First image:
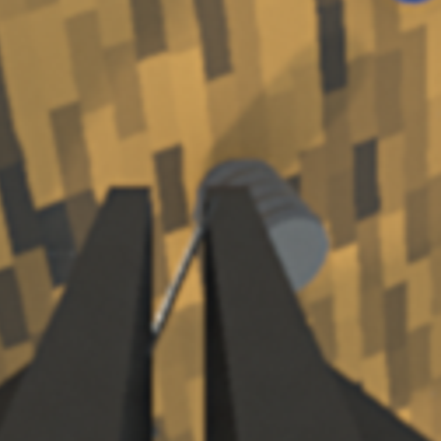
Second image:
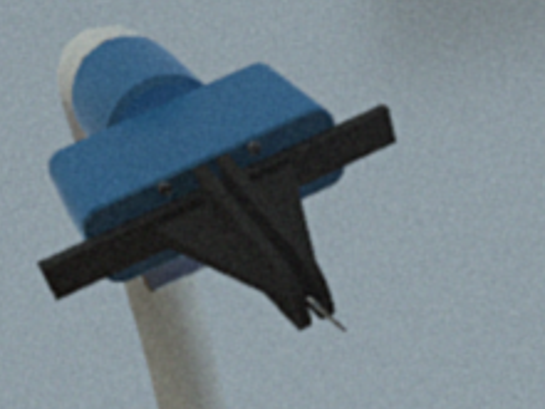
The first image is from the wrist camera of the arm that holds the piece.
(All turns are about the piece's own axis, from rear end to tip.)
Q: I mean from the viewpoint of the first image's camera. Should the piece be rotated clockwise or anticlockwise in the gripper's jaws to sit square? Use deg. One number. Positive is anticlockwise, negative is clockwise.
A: 23
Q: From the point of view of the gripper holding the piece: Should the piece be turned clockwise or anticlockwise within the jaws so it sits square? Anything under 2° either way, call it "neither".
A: anticlockwise
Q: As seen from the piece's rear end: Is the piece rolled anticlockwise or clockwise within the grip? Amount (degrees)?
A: 23° clockwise
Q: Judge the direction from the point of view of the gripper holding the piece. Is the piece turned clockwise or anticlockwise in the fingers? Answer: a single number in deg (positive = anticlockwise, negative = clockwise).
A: -23
